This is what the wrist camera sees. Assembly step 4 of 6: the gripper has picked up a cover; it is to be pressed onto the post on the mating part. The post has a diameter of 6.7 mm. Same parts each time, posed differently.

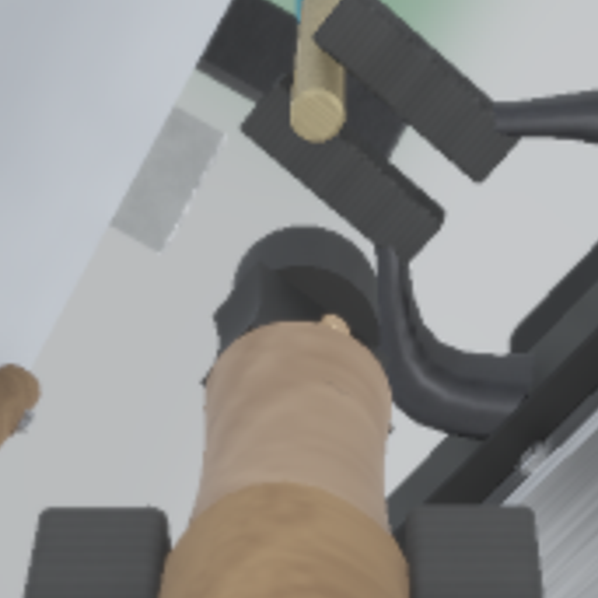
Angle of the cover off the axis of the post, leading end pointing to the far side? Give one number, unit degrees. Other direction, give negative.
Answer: 0
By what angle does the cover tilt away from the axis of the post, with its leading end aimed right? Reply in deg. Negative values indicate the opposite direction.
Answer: 0
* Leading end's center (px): (305, 292)
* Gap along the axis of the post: 52 mm

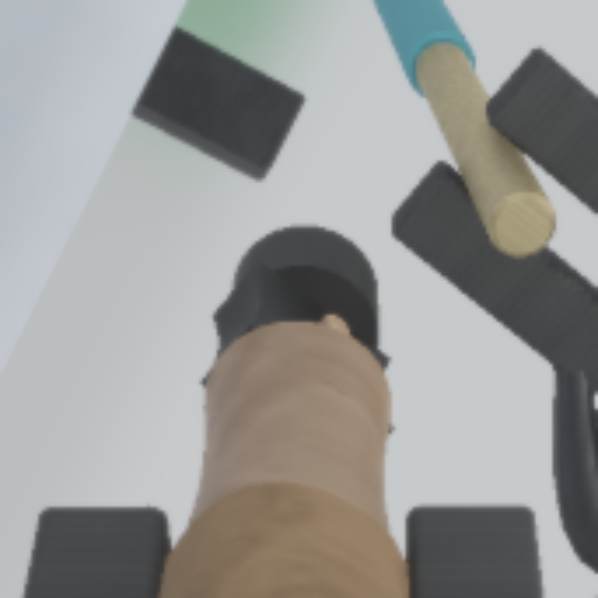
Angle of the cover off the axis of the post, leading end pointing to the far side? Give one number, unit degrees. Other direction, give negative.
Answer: 2
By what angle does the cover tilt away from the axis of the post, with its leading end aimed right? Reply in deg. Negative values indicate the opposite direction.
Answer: 5
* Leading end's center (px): (305, 292)
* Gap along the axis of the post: 4 mm

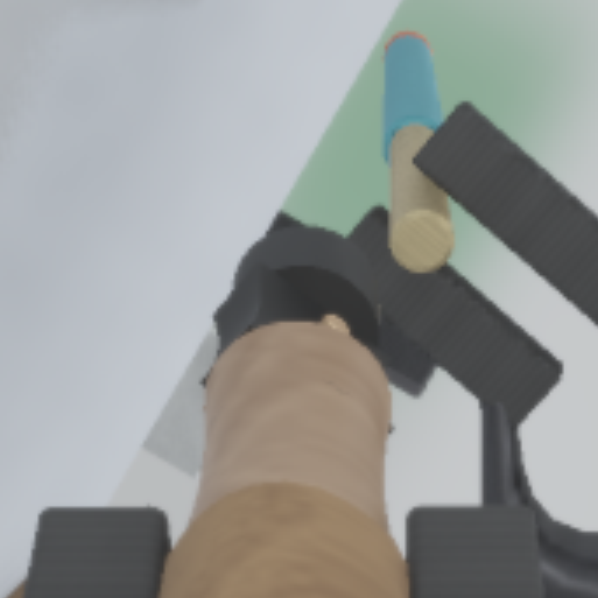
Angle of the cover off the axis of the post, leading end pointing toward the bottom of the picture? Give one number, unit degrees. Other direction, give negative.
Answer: -8
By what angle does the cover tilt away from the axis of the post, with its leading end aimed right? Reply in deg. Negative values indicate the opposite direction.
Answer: -1
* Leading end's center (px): (305, 292)
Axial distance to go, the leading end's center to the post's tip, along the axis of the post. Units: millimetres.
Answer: Hard to tell when looking along the axis: about 5 to 22 mm. A side view would settle it.

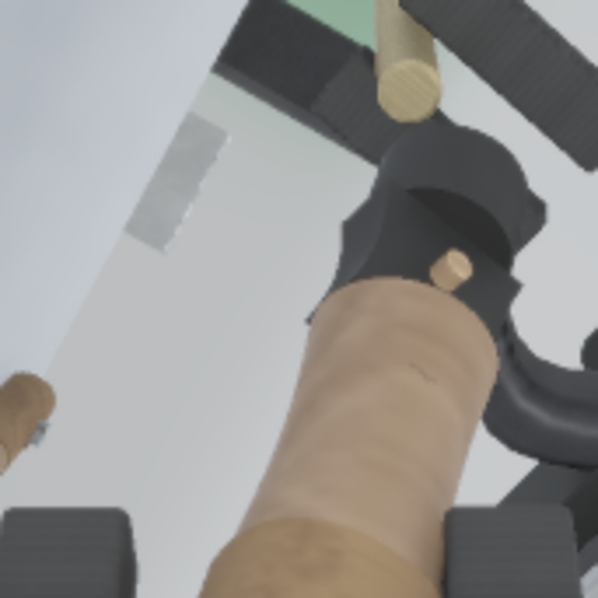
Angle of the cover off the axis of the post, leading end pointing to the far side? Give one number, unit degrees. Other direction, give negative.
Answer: -14
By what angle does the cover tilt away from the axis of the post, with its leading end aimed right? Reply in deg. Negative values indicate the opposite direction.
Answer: 15
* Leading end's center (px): (453, 187)
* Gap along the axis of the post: 27 mm

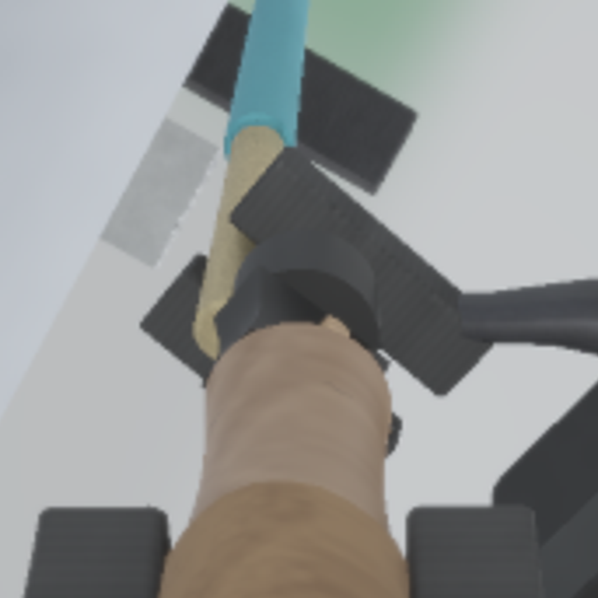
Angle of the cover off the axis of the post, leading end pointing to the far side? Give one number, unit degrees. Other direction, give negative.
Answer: 0
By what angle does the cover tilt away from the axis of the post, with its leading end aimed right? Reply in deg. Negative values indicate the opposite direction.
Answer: 0
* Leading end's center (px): (305, 296)
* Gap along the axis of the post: 0 mm

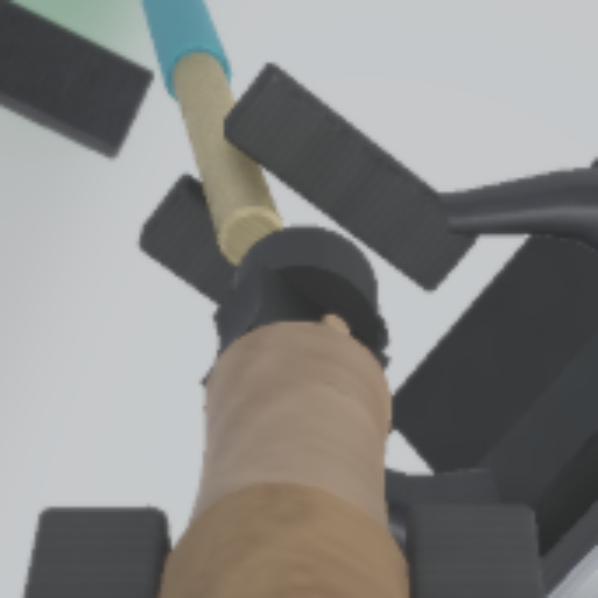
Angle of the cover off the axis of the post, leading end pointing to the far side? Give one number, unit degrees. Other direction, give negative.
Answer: 4
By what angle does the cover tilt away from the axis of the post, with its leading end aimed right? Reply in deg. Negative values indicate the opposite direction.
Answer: 10
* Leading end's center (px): (305, 292)
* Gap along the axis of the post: 13 mm

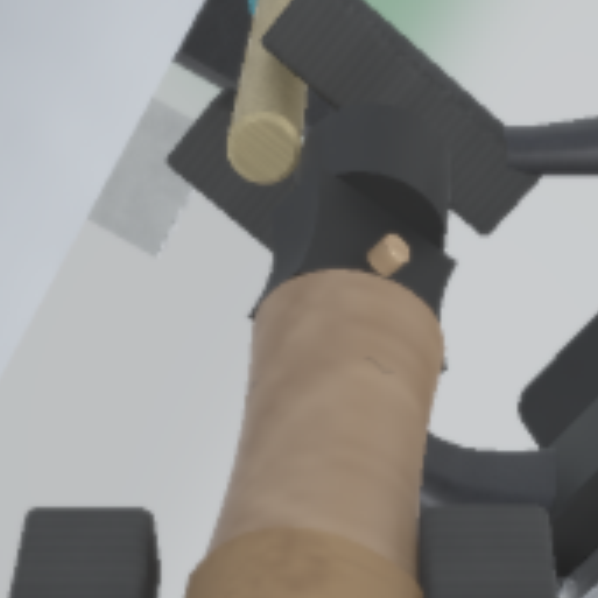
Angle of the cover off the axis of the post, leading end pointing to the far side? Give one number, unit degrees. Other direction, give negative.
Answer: -18
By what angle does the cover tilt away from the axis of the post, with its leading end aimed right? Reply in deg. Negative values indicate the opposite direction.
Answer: 5
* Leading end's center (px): (376, 166)
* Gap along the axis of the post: 3 mm

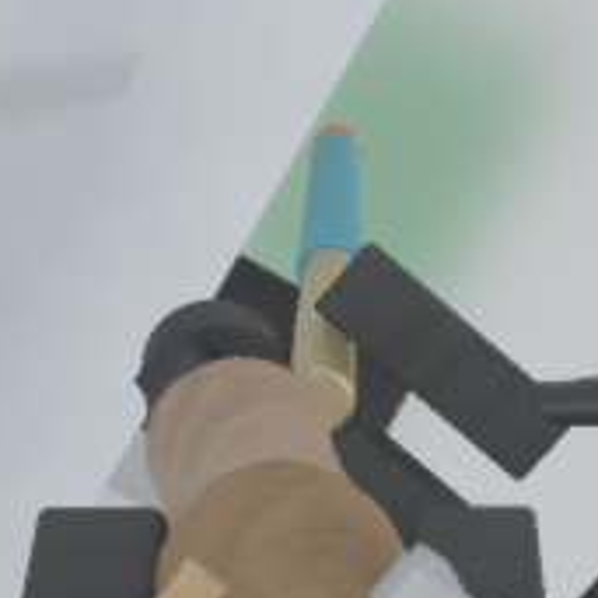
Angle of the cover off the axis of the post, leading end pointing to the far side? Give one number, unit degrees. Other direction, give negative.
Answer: 2
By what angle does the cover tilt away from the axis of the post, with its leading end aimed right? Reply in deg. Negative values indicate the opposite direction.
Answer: -10
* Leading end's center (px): (212, 367)
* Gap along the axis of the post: 4 mm
